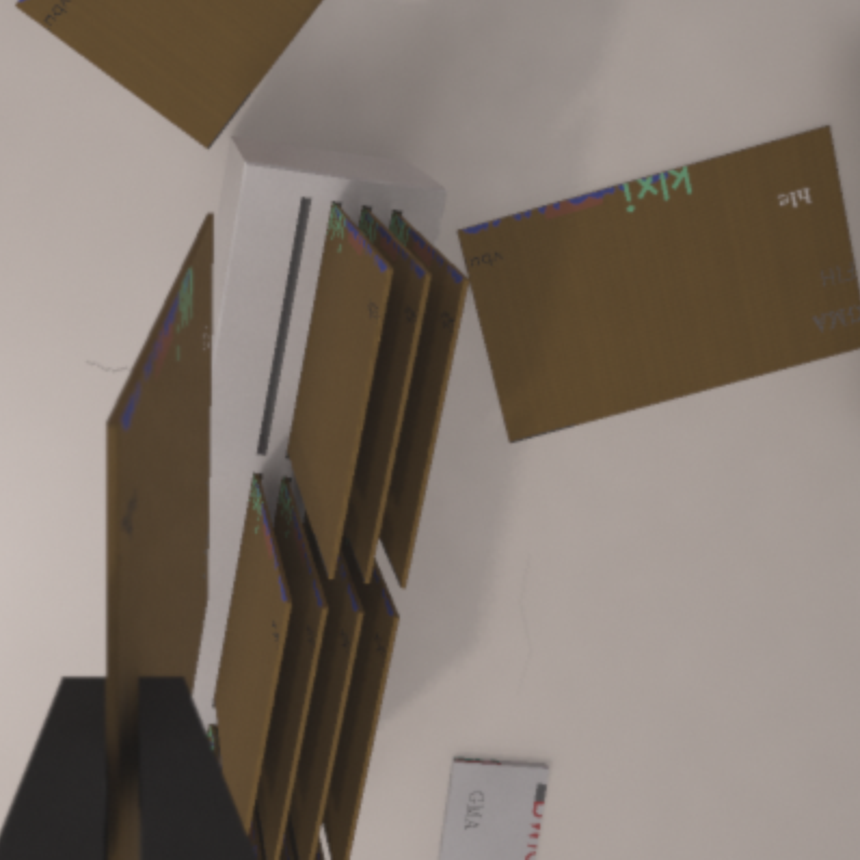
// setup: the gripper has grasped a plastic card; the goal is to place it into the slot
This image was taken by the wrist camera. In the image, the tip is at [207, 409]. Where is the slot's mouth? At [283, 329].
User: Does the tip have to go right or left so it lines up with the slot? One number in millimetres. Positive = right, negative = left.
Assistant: 15.6
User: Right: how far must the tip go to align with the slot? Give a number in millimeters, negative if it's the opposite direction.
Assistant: 15.6
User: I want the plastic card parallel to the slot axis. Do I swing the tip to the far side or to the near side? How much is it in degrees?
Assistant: near side, 5.0°
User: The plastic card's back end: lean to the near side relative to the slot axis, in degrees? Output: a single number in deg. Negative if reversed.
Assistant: 5.0
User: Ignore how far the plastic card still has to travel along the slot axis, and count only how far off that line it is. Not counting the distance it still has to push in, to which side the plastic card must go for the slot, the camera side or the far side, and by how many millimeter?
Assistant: To the far side, 19.8 mm.
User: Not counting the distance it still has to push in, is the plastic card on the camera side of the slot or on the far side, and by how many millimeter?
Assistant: On the camera side, 19.8 mm.
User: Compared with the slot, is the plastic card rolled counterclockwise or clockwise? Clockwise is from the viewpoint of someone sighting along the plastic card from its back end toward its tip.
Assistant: counterclockwise
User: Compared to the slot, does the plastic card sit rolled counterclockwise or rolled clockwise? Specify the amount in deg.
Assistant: counterclockwise, 8.1°
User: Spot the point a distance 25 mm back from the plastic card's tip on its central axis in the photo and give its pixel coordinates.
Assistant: [191, 477]
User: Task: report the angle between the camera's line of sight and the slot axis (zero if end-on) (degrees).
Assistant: 18.6°
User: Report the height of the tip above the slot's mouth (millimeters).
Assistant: 82.8 mm
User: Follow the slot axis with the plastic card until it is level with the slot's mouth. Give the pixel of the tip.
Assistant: [181, 261]
